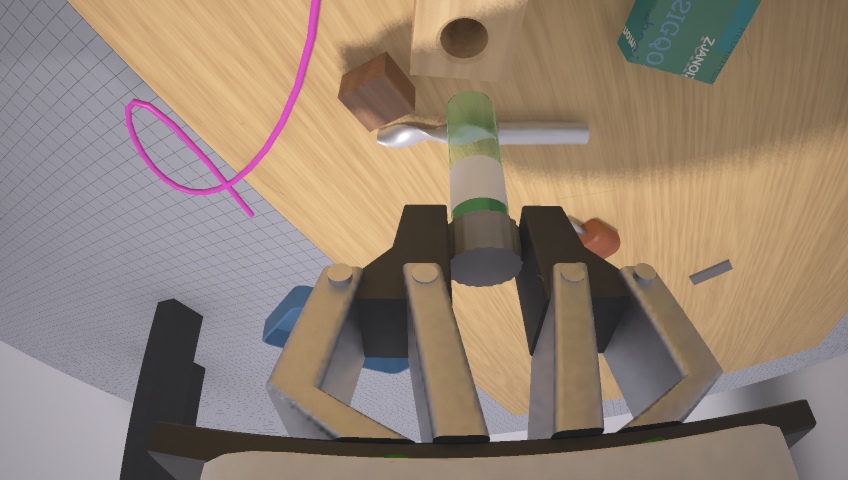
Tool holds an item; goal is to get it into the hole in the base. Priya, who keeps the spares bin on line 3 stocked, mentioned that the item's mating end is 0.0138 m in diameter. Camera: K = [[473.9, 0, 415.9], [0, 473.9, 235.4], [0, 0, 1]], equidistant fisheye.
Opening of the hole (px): (464, 41)
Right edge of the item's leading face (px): (490, 104)

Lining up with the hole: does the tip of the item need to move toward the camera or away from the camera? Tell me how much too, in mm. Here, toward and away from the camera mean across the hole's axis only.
4.9 mm toward
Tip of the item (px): (469, 106)

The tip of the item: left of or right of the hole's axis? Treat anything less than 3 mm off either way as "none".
none

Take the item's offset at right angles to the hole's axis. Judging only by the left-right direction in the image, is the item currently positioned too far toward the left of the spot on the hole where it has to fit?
Yes
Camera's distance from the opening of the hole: 16.2 cm
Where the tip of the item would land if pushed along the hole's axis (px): (463, 53)
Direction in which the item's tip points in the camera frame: [0.01, -0.82, 0.57]
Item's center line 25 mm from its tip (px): (475, 168)
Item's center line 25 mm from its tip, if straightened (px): (475, 168)
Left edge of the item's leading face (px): (448, 109)
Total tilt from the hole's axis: 0°
